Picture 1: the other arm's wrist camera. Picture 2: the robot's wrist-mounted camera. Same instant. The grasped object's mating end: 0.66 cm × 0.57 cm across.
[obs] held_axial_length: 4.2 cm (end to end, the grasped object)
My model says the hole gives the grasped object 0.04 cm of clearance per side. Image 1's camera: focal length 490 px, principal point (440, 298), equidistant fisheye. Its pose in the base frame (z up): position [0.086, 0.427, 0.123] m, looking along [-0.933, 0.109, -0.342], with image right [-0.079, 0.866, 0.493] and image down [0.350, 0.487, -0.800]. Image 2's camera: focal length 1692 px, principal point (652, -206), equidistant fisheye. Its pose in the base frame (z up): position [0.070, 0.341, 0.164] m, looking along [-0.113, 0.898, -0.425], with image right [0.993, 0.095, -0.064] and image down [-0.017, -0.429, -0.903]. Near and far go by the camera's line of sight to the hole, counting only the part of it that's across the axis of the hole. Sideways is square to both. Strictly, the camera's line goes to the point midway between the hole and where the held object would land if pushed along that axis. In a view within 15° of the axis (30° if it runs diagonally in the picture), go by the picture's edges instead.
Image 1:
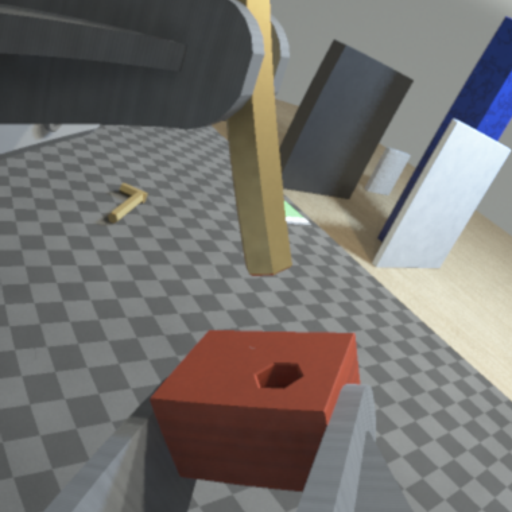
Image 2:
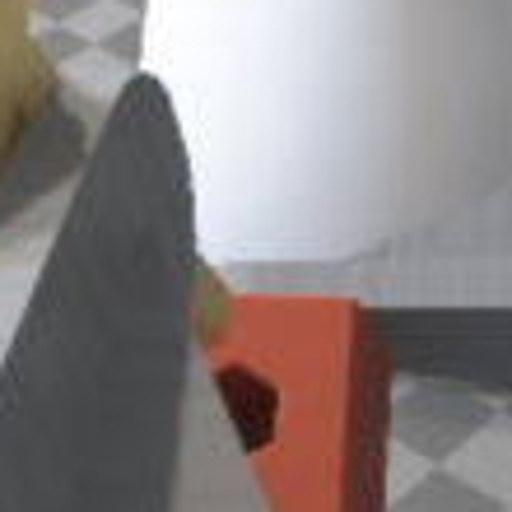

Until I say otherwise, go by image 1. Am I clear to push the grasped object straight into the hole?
Not yet. Move the grasped object 1.3 mm to the left and 2.2 mm further from the camera. Then guide it straight in.
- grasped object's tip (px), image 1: (269, 268)
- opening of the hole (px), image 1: (278, 375)
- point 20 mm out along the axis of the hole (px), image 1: (256, 246)
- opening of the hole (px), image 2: (232, 413)
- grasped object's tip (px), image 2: (186, 315)
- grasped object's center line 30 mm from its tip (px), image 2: (15, 127)
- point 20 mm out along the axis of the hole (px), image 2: (148, 333)
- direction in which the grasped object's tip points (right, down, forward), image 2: [0.03, 0.56, 0.83]
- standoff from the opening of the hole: 17.4 mm
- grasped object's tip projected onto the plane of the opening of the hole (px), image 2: (255, 387)
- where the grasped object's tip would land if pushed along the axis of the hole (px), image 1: (288, 381)
